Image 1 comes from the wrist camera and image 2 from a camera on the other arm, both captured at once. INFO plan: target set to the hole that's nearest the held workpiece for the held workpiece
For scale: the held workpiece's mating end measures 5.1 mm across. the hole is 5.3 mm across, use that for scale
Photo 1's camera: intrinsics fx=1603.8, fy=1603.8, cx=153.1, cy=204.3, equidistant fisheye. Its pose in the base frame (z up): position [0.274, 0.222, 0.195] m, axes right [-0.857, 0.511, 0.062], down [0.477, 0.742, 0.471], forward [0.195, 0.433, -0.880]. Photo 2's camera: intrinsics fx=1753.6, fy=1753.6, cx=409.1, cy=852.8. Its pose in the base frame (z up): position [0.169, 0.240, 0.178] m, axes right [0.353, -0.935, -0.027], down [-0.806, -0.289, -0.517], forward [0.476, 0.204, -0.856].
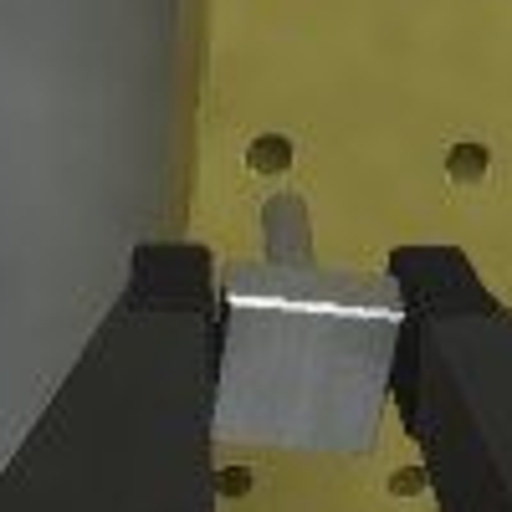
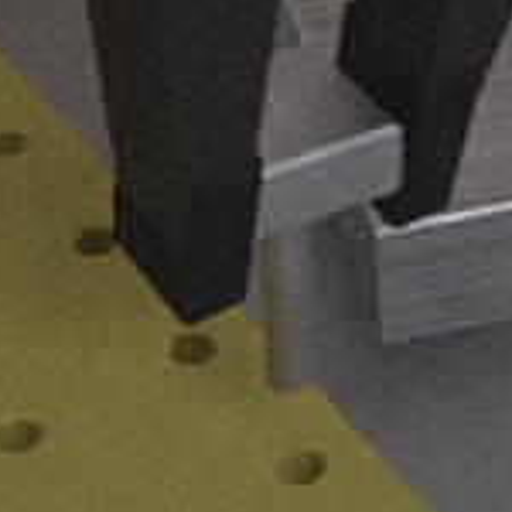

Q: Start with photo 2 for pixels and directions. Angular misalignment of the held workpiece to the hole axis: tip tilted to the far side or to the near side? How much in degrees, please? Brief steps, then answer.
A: Tip at [289, 377]
30 mm back along its center line: [281, 124]
If it were straight, that would be at [262, 135]
The difference has a component of 10.0 px to the far side
At about 6.89 px/mm, that's 10.0 / 6.89 = 1.5 mm
Its back end leans asin(1.5 / 30) = 3° that way, so its tip points to the near side
So: 3° to the near side
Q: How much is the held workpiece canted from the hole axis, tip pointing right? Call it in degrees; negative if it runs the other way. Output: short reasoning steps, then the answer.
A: Tip at [289, 377]
30 mm back along its center line: [281, 124]
If it were straight, that would be at [262, 135]
The difference has a component of 20.6 px right
At about 10.77 px/mm, that's 20.6 / 10.77 = 1.9 mm
Its back end leans asin(1.9 / 30) = 4° that way, so its tip points left
So: -4
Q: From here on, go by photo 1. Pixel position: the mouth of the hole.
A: [270, 157]
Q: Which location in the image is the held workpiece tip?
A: [284, 212]
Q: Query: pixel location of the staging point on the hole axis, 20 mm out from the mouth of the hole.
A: [294, 242]
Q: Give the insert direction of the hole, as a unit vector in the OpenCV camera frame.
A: [-0.06, -0.47, 0.88]
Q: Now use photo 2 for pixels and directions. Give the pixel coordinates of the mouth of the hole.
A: [299, 465]
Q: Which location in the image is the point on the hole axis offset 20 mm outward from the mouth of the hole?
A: [284, 329]
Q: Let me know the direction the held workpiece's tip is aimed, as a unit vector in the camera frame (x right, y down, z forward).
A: [-0.03, 0.56, 0.83]
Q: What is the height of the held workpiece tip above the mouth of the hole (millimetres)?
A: 13.2
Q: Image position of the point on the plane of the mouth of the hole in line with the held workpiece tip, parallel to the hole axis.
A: [299, 464]
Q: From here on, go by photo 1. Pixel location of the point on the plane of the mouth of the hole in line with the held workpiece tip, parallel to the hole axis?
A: [269, 158]
